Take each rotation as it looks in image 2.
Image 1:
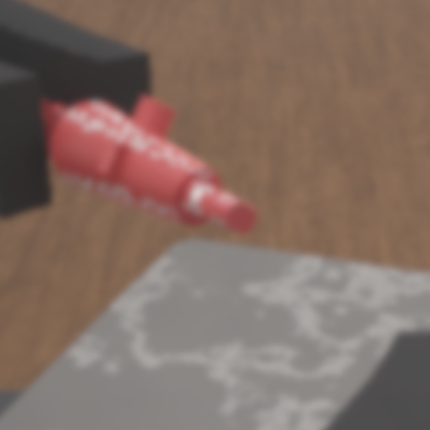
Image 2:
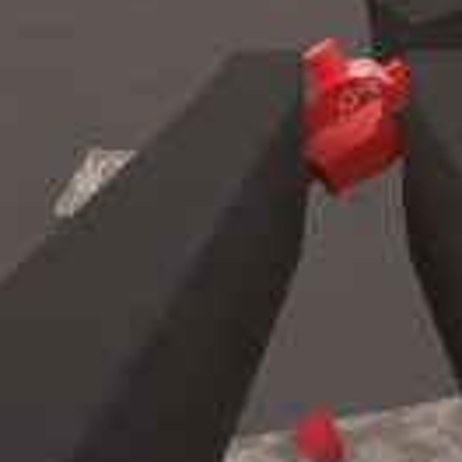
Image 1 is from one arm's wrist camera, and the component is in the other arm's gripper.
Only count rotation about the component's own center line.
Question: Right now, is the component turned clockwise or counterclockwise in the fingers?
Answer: counterclockwise
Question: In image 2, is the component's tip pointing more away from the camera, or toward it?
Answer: away
